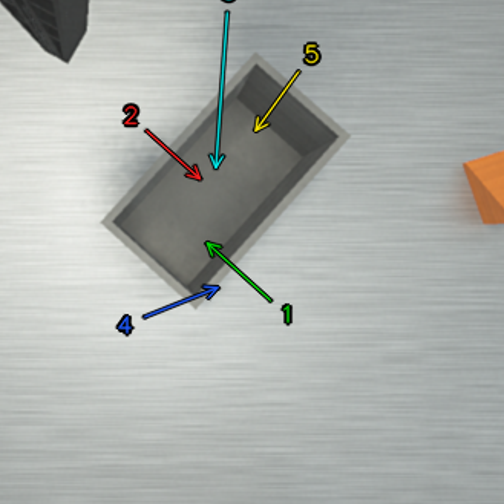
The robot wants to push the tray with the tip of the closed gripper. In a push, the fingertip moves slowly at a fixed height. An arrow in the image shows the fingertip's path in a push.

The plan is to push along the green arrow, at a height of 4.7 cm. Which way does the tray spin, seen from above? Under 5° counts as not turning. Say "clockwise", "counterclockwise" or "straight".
clockwise
